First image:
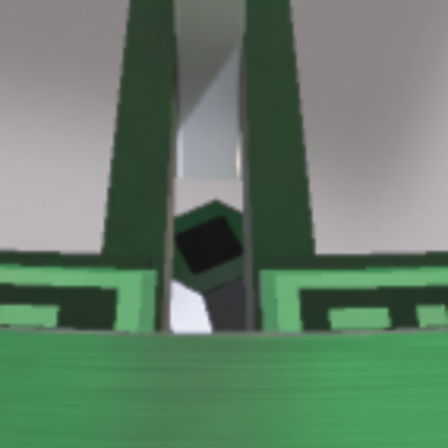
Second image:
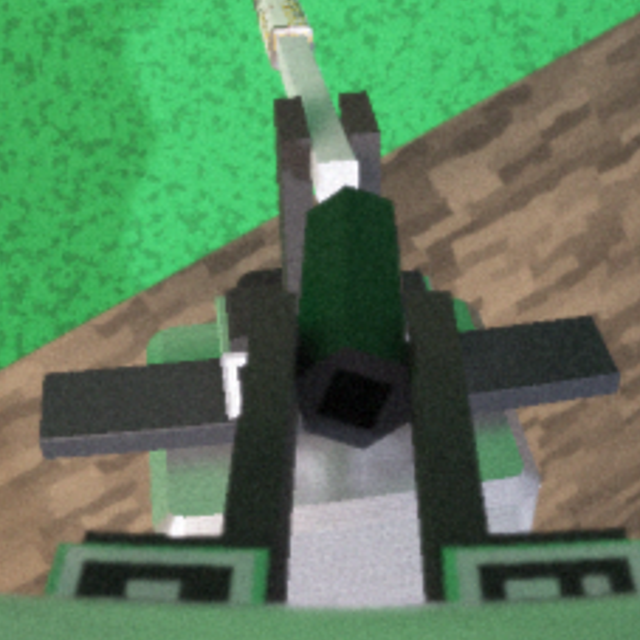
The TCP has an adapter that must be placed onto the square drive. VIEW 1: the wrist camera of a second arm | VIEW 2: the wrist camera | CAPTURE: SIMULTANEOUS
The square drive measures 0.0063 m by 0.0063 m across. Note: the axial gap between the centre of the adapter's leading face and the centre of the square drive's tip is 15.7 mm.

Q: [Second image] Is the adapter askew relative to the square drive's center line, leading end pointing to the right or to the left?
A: right
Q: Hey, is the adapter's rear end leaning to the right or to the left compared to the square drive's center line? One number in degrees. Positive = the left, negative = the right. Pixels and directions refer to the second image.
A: +8
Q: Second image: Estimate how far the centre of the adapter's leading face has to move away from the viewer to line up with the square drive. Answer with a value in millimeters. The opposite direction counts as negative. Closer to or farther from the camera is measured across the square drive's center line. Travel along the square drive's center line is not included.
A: -0.2
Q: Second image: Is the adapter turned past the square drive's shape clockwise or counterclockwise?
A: clockwise
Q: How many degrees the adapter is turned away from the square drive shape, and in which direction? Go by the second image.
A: 23° clockwise
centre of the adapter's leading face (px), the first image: (208, 244)
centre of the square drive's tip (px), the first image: (209, 156)
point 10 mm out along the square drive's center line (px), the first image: (208, 213)
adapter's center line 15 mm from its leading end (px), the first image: (226, 314)
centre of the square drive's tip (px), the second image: (337, 181)
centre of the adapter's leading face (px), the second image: (353, 227)
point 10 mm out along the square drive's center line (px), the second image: (347, 209)
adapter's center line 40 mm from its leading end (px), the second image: (354, 394)
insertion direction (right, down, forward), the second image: [-0.16, -0.40, 0.90]
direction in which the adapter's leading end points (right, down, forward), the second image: [0.00, -0.41, 0.91]
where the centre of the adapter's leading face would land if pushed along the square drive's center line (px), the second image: (337, 182)
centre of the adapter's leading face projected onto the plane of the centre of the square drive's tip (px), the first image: (209, 157)
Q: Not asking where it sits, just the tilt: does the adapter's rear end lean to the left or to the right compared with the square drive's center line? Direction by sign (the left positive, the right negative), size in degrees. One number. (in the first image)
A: -9
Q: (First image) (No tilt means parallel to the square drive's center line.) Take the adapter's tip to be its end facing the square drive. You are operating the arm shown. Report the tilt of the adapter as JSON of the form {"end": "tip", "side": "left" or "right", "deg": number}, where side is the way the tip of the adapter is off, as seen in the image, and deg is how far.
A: {"end": "tip", "side": "left", "deg": 9}
